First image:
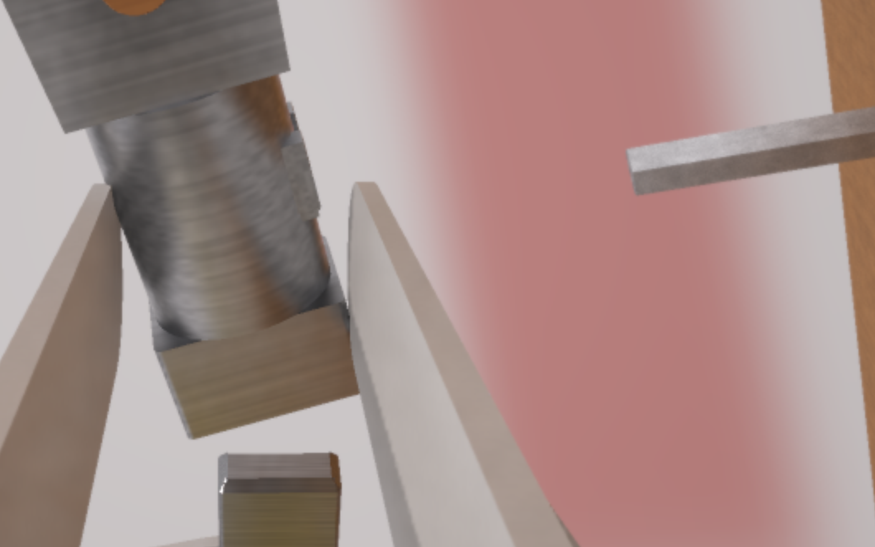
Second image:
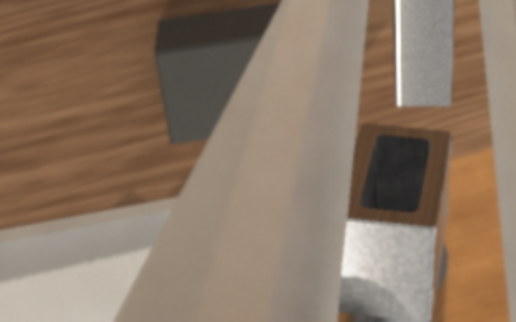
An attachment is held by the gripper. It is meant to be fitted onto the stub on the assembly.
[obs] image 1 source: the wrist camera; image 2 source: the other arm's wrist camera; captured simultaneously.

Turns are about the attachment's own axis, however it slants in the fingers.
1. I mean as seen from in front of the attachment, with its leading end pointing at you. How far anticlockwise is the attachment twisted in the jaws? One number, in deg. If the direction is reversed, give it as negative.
-7
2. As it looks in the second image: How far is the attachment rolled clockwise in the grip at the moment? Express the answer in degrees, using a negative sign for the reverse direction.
7
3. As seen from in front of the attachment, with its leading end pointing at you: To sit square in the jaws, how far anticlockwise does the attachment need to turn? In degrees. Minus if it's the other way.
7
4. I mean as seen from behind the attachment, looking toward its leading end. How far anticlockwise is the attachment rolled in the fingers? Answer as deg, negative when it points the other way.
7
